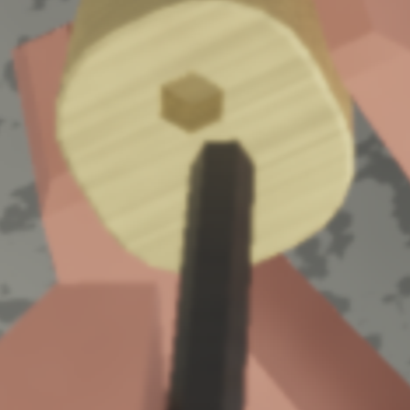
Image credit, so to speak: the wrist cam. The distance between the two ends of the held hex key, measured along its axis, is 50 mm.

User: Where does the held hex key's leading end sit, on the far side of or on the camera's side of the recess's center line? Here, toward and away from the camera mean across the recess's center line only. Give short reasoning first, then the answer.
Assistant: Tip at (223, 164), recess at (190, 104)
Gap along the axis ≈ 10.6 mm
Pushed straight in, it lands at (227, 95)
Its miss has a component of 12.1 px towards the camera
Scale that way ≈ 13.48 px/mm
Offset = 12.1 / 13.48 = 0.9 mm
Answer: camera's side
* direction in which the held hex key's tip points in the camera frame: [0.00, -0.44, 0.90]
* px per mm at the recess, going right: 14.8
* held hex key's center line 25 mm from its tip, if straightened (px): (208, 363)
